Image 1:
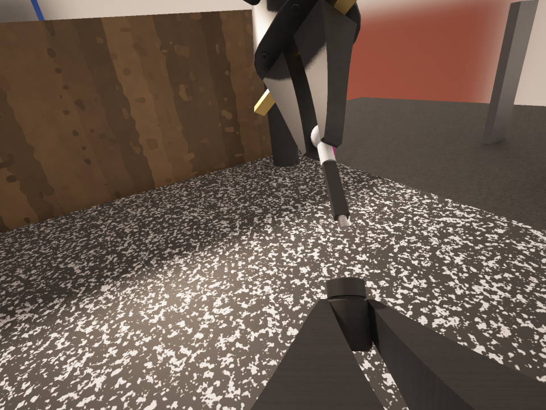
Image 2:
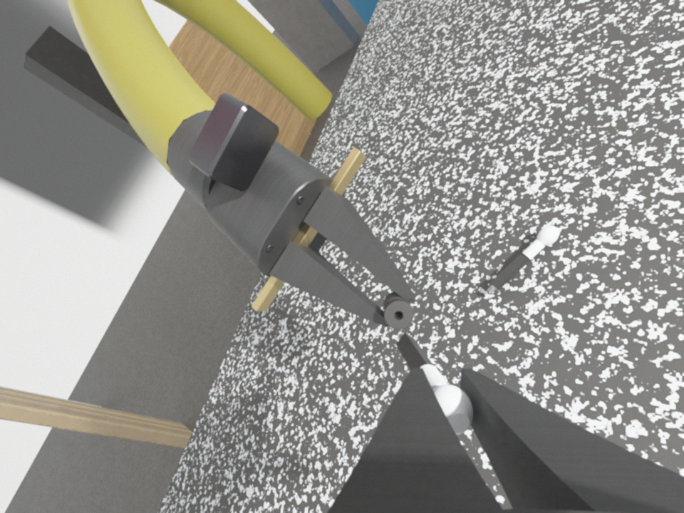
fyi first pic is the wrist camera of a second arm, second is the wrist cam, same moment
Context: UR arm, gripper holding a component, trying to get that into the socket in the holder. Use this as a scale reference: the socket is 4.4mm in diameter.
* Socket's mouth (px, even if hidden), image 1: (345, 281)
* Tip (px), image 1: (344, 227)
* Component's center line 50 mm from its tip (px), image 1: (324, 145)
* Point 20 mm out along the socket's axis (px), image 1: (340, 232)
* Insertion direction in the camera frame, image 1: [-0.01, 0.89, -0.45]
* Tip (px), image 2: (402, 337)
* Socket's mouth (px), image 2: (398, 315)
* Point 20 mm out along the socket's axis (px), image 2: (401, 328)
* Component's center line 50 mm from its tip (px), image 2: (441, 396)
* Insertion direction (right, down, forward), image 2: [0.10, -0.12, 0.99]
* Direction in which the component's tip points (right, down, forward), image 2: [-0.06, -0.12, 0.99]
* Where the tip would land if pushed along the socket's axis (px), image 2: (399, 321)
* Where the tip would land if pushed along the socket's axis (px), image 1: (349, 282)
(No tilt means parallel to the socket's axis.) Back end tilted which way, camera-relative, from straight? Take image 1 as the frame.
Away from the camera.
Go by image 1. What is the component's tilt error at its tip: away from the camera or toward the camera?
The tip is off by 6.6° toward the camera.
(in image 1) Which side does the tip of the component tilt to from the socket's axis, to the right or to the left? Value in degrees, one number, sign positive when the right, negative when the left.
6.6
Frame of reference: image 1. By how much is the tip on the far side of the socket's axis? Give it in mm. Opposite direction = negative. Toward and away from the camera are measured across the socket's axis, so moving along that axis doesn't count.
2
